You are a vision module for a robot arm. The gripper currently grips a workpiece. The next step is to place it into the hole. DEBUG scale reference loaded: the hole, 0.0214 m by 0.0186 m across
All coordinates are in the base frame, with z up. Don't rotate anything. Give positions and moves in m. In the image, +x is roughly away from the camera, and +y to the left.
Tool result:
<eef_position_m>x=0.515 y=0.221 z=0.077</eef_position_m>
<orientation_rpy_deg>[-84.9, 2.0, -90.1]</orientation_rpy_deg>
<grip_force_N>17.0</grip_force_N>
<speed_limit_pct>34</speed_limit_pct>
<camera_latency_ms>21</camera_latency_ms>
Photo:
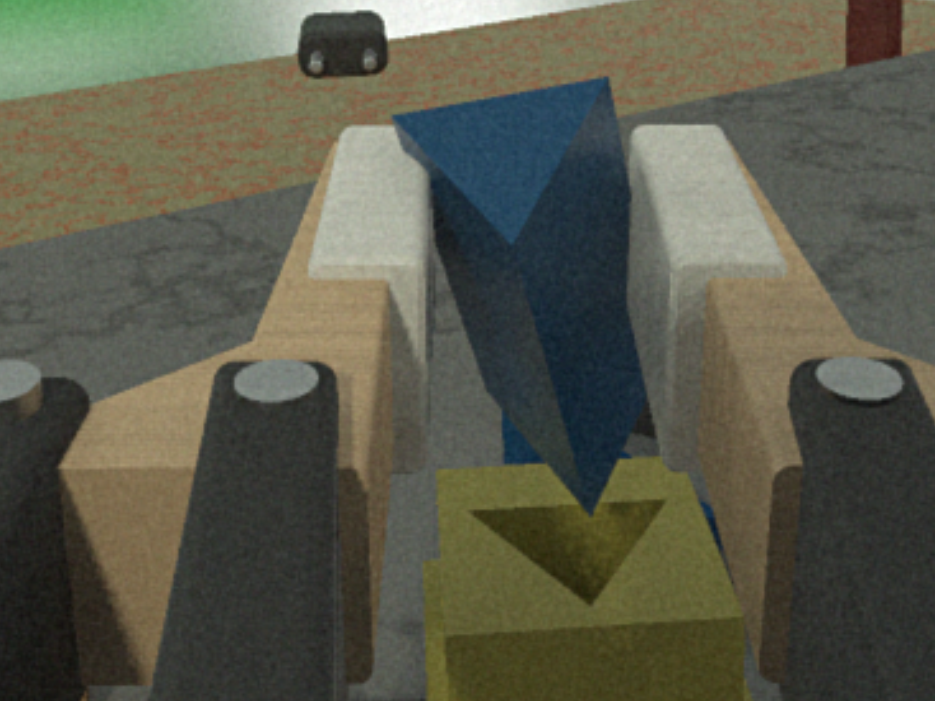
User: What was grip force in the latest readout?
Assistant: 17.0 N
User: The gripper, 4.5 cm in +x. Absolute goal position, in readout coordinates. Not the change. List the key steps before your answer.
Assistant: Now at x=0.515 y=0.221 z=0.077
Move by x=0.045 y=0.000 z=0.000
x: 0.515 + 0.045 = 0.560
y: 0.221 + 0.000 = 0.221
z: 0.077 + 0.000 = 0.077
So: x=0.560 y=0.221 z=0.077
